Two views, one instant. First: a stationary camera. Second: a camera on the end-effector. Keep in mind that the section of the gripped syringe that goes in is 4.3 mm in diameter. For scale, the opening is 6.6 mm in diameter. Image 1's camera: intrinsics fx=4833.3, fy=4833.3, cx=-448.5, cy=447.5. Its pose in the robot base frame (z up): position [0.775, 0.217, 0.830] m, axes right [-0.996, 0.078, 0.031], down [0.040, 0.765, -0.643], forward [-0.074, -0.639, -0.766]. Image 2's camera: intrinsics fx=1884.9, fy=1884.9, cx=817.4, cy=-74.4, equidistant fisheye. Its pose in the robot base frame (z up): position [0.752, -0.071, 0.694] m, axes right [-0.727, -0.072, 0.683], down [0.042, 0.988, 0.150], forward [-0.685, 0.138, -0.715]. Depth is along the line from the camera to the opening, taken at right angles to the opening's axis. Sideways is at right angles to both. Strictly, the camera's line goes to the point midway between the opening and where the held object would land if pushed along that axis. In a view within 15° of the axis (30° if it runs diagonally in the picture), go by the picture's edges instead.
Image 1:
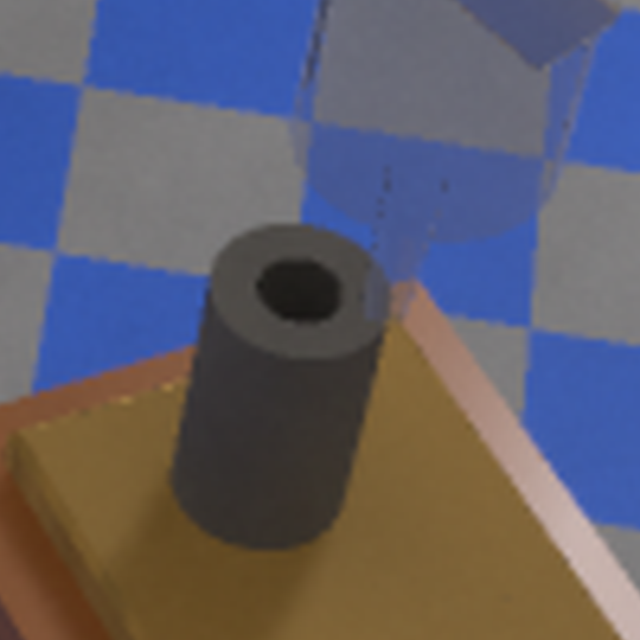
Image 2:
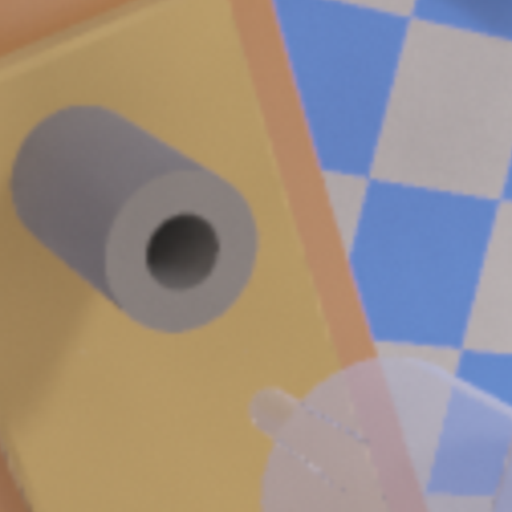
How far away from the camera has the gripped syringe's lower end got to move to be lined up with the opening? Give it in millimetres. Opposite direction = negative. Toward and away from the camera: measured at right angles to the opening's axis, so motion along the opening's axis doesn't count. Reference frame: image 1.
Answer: 8.9
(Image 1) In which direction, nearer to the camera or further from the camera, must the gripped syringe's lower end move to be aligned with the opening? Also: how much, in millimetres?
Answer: Further, 8.9 mm
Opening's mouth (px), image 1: x=300, y=290
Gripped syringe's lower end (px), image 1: x=384, y=307
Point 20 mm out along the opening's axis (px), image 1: x=341, y=106
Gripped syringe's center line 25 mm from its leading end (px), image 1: x=446, y=57
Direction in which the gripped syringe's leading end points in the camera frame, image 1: [-0.04, 0.67, 0.74]
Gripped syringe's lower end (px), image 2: x=268, y=408
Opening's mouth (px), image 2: x=182, y=252
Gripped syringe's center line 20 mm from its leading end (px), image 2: x=401, y=497
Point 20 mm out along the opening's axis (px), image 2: x=296, y=332
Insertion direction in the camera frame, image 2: [-0.68, -0.15, 0.71]
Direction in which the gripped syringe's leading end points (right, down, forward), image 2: [-0.70, -0.12, 0.71]
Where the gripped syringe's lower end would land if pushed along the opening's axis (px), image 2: x=215, y=367
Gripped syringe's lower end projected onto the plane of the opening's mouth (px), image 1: x=362, y=394
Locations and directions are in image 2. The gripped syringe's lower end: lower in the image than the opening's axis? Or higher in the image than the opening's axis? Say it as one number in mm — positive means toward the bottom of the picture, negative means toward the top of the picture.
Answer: 6.0
